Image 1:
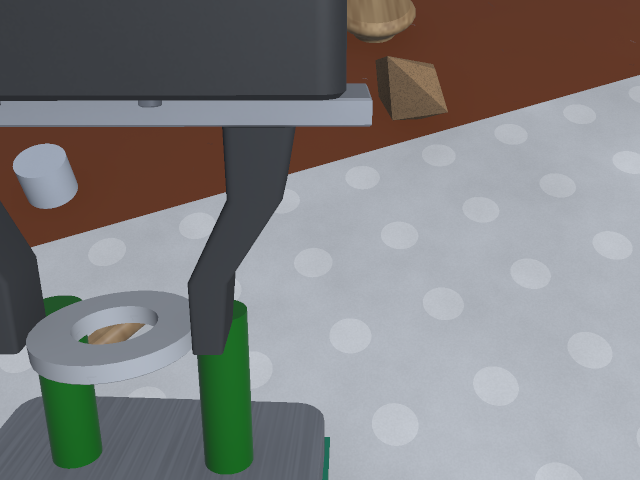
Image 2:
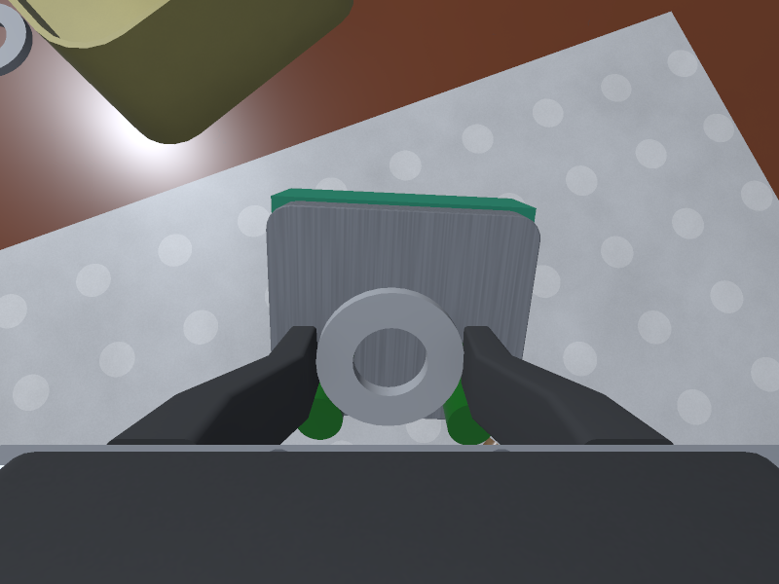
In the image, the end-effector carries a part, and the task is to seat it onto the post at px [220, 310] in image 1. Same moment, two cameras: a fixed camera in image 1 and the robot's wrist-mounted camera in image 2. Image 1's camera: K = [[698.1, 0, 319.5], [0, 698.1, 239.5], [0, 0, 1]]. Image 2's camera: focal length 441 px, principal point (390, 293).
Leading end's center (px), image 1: (117, 341)
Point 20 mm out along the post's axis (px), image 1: (216, 245)
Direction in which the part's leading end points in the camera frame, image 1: [0.05, 0.94, 0.33]
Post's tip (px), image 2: (318, 419)
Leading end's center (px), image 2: (389, 355)
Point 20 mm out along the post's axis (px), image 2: (307, 461)
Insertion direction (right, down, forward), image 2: [0.00, -0.31, 0.95]
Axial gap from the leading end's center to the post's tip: 2.6 mm
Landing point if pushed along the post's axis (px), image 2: (389, 351)
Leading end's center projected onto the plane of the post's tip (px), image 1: (118, 350)

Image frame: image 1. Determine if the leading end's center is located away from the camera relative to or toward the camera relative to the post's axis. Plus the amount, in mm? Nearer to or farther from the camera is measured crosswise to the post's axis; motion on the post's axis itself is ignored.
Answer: 17.7 mm toward

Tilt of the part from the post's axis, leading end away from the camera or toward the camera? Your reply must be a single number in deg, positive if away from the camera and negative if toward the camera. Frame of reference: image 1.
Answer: -1

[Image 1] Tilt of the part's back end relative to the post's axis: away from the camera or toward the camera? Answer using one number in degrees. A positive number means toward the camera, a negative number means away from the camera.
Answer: -1

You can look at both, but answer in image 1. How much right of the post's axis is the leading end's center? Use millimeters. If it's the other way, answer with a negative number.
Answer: -28.0

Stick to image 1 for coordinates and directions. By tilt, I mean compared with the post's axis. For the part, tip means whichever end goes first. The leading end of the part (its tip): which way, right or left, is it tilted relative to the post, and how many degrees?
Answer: Right, 3°

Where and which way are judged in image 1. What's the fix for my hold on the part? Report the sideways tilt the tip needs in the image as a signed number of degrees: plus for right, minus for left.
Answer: -3°

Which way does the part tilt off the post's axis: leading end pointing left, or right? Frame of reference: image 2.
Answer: Left
